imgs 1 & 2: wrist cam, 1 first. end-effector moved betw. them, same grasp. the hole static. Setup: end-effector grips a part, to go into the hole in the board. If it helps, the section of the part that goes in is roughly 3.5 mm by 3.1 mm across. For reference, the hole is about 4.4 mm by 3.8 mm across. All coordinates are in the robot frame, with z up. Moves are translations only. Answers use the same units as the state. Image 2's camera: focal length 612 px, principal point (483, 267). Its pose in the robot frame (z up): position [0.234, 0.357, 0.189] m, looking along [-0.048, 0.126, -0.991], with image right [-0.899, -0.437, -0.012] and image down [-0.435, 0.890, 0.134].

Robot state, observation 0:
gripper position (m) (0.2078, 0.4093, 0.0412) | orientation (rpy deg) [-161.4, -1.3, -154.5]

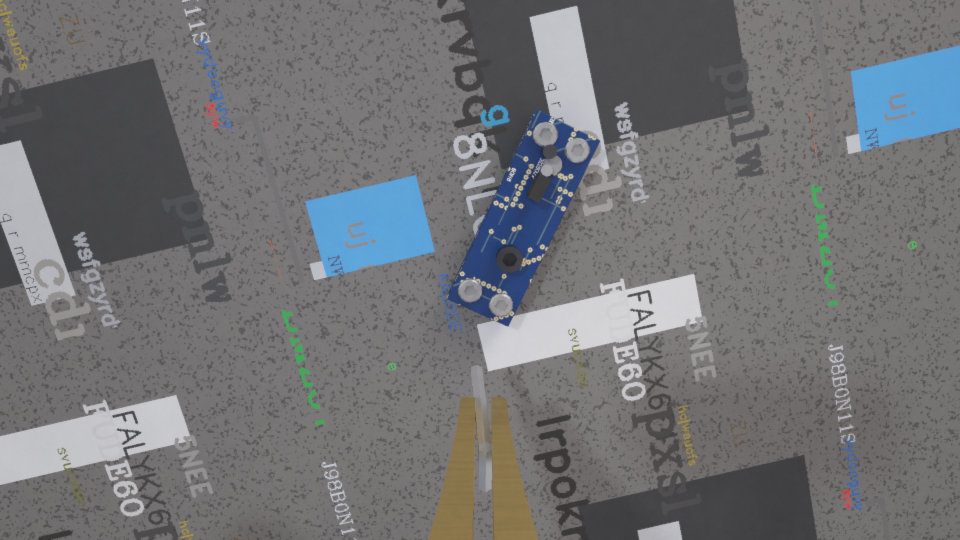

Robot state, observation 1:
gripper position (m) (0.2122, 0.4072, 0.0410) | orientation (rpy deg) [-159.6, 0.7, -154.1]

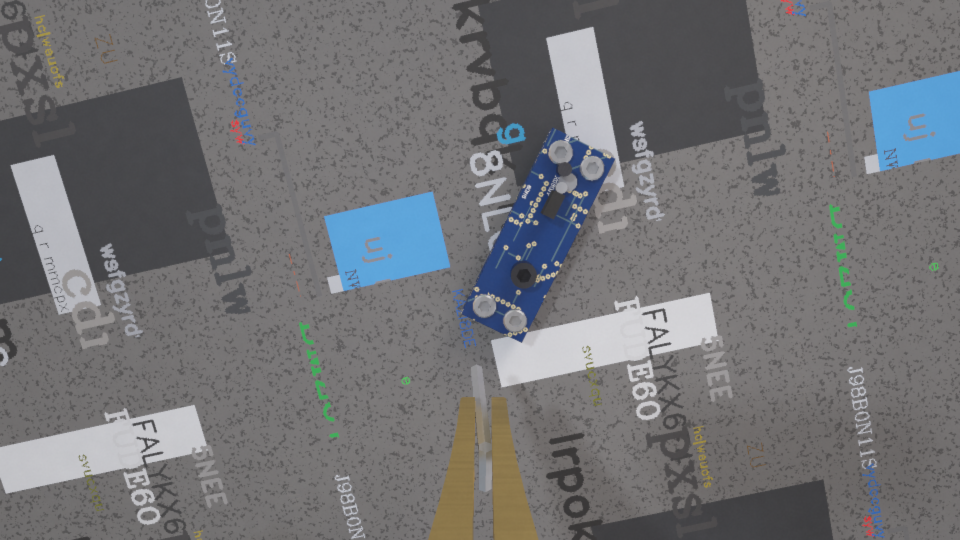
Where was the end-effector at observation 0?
(0.2078, 0.4093, 0.0412)
